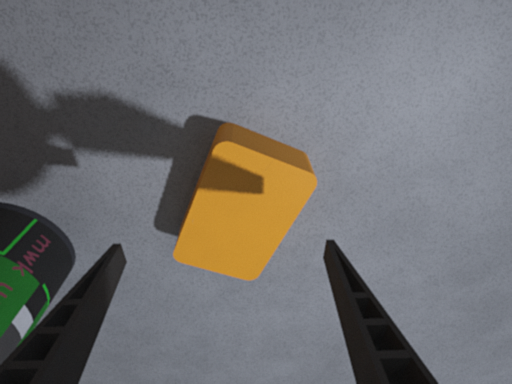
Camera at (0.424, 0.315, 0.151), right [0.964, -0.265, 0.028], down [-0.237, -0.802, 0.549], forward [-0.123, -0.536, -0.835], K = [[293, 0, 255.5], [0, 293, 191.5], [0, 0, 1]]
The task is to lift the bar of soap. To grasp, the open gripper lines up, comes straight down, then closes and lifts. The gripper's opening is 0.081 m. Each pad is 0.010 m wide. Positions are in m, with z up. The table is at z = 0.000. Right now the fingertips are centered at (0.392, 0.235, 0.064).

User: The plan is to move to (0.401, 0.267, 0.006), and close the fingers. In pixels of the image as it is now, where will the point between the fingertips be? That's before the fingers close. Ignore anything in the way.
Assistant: (229, 121)

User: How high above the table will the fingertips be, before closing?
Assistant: 0.006 m

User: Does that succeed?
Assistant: No

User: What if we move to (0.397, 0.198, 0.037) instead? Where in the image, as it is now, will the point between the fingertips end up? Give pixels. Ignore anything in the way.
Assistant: (259, 259)

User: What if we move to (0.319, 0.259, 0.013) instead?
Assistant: (88, 181)

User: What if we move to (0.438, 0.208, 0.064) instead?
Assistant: (346, 271)

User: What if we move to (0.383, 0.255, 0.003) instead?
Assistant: (204, 148)
